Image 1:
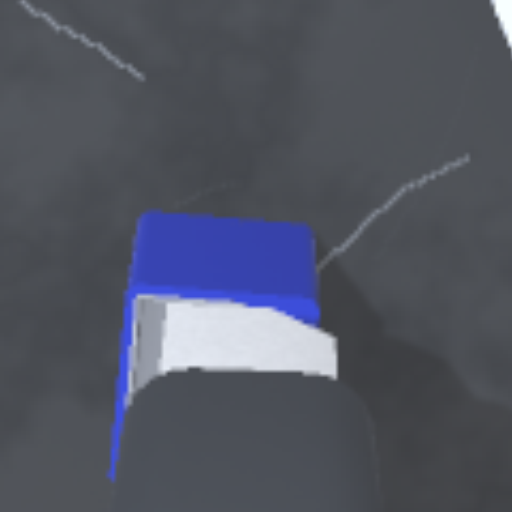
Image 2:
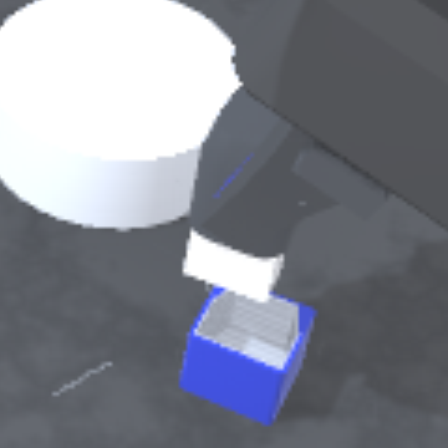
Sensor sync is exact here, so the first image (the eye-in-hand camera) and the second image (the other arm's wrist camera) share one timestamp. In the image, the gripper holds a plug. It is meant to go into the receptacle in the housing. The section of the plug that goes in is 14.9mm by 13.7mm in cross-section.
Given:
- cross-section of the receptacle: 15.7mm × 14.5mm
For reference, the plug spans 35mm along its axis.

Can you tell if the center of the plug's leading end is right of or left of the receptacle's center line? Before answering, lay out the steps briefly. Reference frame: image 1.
Tip at (247, 395), receptacle at (214, 393)
Gap along the axis ≈ 10.4 mm
Pushed straight in, it lands at (248, 332)
Its miss has a component of 31.6 px right
Scale that way ≈ 11.49 px/mm
Offset = 31.6 / 11.49 = 2.8 mm
=> Right

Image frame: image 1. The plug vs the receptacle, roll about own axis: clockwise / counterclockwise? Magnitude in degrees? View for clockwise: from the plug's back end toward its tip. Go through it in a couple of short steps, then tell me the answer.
Across its tip, its midline runs from (162, 392) to (331, 399)
Matched to the receptacle, that would run from (163, 389) to (331, 402)
So it's rolled about 2° counterclockwise
=> 2° counterclockwise

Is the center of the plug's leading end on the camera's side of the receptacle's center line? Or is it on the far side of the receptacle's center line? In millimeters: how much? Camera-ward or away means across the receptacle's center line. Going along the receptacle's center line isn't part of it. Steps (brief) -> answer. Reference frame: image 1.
Image 1: tip at (247, 395), receptacle at (214, 393)
Image 2: tip at (236, 262), receptacle at (252, 322)
Let g be the gap along the axis, d the offset away from image 1's camera, and s the offset to the right in image 1
s ≈ 2.7 mm
In image 1 it looks 0.0 mm out along the axis: 0.47 g + 0.88 d - 0.01 s = 0.0
In image 2 it looks 9.5 mm out along the axis: 0.66 g - 0.1 d + 0.74 s = 9.5
Solving: g = 10.5 mm, d = -5.6 mm
=> 5.6 mm to the camera's side
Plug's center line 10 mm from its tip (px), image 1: (245, 466)
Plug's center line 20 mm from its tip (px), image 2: (254, 182)
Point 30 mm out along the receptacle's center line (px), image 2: (280, 205)
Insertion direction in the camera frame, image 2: [-0.02, 0.73, 0.68]
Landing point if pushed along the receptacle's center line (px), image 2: (228, 301)

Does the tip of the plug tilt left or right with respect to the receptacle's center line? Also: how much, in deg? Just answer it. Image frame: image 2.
0°
